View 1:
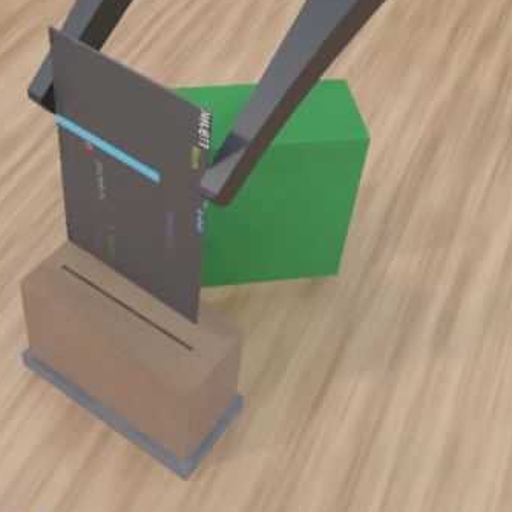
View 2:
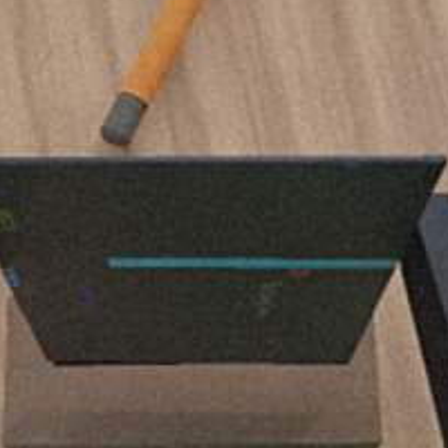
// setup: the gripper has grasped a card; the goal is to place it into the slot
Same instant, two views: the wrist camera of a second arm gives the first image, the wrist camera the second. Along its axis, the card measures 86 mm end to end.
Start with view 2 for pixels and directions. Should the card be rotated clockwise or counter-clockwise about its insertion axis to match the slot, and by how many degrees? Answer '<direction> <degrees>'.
counter-clockwise 2
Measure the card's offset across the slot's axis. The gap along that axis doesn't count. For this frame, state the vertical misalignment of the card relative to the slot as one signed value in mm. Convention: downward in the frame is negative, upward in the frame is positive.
-2.9 mm
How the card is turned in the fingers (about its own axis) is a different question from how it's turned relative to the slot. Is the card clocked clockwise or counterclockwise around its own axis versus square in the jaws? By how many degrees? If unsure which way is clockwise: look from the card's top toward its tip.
Clockwise, 2°
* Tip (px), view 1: [130, 279]
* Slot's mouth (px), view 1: [125, 306]
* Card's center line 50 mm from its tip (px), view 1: [128, 168]
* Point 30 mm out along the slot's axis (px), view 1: [124, 246]
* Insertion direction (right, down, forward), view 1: [-0.06, 0.74, 0.67]
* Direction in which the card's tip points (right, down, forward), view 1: [-0.06, 0.74, 0.67]
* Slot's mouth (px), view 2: [193, 360]
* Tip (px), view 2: [195, 361]
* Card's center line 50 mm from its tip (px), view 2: [193, 269]
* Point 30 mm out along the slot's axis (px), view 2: [192, 314]
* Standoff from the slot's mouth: 10.7 mm
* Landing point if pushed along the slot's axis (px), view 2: [195, 375]
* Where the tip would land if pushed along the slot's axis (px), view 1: [130, 300]
